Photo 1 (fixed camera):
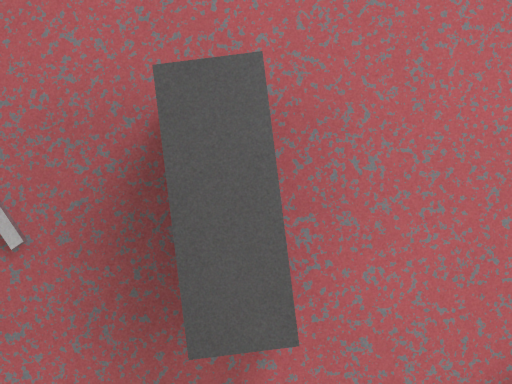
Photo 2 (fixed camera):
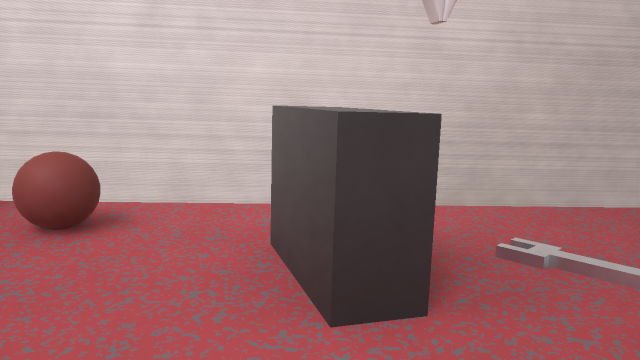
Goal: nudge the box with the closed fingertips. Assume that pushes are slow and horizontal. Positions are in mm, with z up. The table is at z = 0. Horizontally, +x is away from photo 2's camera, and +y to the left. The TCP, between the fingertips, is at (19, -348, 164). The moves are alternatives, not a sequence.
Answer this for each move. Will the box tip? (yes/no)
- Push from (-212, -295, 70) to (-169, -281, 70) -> no
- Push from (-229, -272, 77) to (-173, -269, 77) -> no
